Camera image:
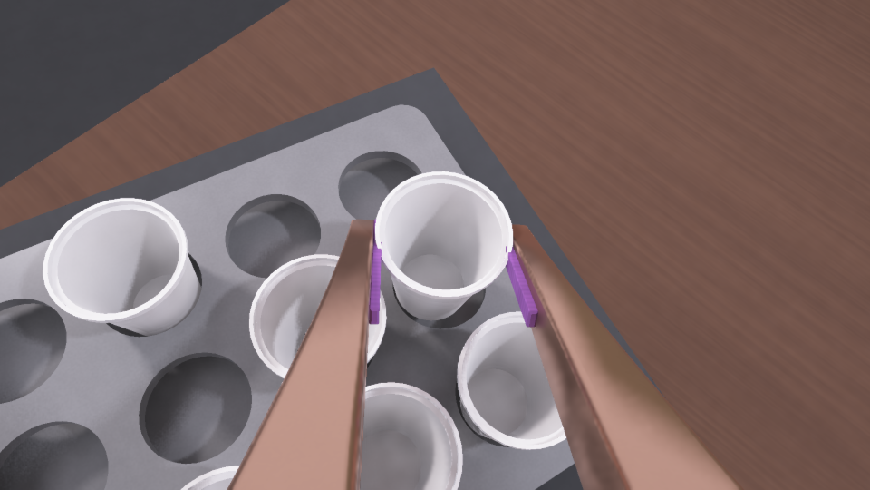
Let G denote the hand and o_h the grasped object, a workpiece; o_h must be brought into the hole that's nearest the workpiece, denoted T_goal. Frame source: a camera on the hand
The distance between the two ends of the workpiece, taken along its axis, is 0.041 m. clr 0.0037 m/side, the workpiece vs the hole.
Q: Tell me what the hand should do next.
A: It's lined up and straight, so slide it straight in.
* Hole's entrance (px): [439, 283]
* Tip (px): [430, 285]
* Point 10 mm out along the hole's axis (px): [443, 271]
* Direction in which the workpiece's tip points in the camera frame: [-0.09, 0.42, 0.90]
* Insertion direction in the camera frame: [-0.10, 0.42, 0.90]
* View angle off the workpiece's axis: 21 deg

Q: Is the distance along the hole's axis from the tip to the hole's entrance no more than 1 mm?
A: Yes
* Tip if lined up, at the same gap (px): [439, 282]
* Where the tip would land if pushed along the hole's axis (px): [430, 286]
